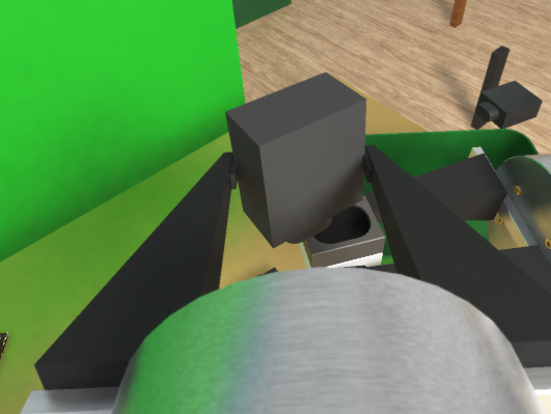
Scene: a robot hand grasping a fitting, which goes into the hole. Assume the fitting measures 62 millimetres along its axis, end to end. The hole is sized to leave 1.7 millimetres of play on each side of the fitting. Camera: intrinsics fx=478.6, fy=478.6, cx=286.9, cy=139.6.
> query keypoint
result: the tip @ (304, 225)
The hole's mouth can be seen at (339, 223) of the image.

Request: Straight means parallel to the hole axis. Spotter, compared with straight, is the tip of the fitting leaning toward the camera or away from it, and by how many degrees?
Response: Toward the camera, 6°

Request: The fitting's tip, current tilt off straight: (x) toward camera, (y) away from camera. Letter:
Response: x

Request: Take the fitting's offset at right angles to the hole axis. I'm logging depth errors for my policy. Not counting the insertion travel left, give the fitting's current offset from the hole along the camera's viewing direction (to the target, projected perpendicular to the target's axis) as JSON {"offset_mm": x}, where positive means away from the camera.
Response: {"offset_mm": -15.2}

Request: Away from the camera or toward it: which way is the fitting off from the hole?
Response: toward

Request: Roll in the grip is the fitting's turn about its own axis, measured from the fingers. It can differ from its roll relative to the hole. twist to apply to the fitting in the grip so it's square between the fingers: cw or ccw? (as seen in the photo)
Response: cw

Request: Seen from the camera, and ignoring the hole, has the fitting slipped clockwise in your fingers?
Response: No

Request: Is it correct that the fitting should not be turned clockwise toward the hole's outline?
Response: No

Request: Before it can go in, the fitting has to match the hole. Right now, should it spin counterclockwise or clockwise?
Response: clockwise

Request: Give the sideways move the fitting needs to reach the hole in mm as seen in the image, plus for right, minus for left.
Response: +16.0 mm

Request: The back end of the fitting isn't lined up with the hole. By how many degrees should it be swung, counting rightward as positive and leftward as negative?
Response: +2°
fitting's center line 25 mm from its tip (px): (301, 182)
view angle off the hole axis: 36°
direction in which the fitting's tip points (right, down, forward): [0.07, 0.79, 0.61]
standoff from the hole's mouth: 18.7 mm
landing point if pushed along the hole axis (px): (304, 249)
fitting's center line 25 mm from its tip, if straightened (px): (303, 187)
